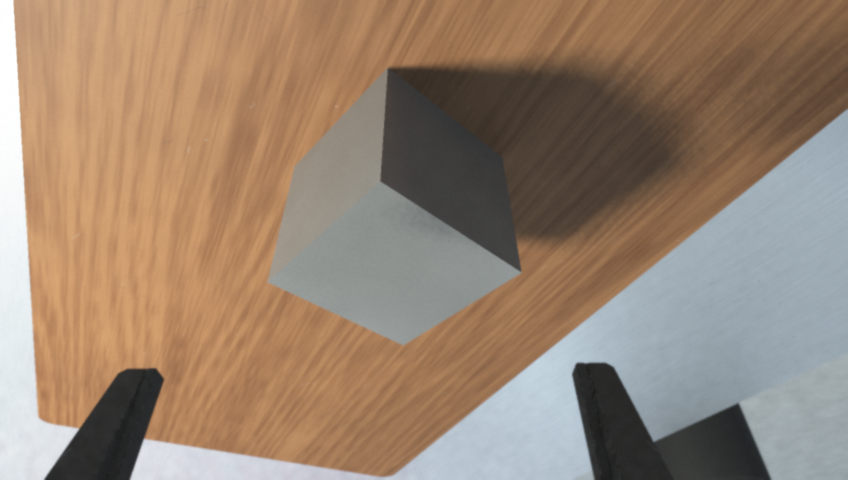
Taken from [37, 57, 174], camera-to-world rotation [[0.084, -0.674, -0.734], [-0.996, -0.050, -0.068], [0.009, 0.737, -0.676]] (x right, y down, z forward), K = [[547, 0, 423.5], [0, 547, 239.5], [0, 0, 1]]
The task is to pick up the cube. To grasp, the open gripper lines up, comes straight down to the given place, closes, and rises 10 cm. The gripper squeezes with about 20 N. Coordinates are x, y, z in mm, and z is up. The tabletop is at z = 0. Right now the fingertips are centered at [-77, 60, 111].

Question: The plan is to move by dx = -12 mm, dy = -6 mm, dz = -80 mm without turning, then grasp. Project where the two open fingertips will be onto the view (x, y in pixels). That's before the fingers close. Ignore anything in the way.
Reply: [260, 182] and [533, 179]

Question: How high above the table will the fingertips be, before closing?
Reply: 31 mm

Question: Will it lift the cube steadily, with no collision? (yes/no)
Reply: no
